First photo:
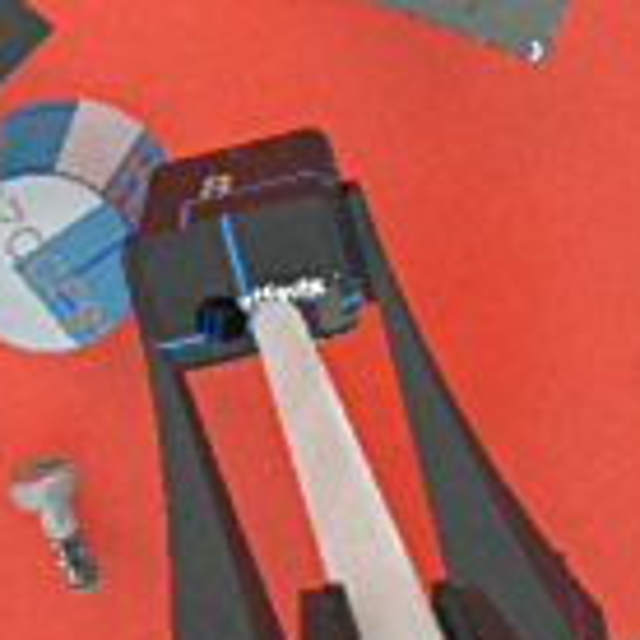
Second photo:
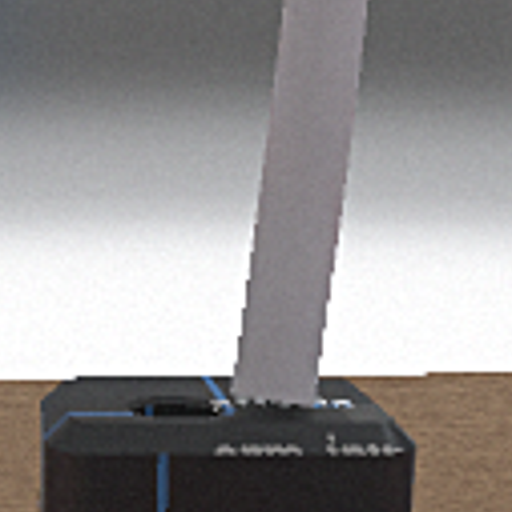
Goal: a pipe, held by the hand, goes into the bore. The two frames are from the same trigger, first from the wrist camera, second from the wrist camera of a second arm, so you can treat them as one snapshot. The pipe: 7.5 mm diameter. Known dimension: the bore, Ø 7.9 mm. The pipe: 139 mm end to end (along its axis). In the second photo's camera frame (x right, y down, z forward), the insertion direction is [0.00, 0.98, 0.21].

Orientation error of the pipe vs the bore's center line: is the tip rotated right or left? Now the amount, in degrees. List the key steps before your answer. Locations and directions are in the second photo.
Tip at [272, 400]
30 mm back along its center line: [317, 70]
If it were straight, that would be at [281, 59]
The difference has a component of 39.9 px right
At about 11.36 px/mm, that's 39.9 / 11.36 = 3.5 mm
Its rear end leans asin(3.5 / 30) = 7° that way, so its tip points left
Answer: Left, 7 degrees
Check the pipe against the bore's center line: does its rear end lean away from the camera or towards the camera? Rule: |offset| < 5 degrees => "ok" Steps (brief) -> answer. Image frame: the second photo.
If it were straight, the pipe would be seen about 78° from end-on
It's seen about 89° from end-on
Its rear end leans 89 - 78 = 11° away from the camera, so its tip points towards the camera
Answer: Away
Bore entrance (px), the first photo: [222, 321]
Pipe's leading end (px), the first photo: [276, 322]
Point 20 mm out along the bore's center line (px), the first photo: [215, 378]
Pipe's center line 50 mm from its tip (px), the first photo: [309, 409]
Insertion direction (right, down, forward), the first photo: [0.07, -0.47, 0.88]
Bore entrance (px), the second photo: [175, 407]
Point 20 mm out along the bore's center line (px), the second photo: [180, 183]
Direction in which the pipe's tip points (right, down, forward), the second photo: [-0.15, 0.99, 0.04]
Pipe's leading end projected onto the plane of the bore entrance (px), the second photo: [271, 411]
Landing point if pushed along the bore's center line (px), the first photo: [277, 319]
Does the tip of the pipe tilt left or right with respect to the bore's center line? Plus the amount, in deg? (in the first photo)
Left, 5 degrees
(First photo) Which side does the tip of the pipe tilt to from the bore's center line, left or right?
Left
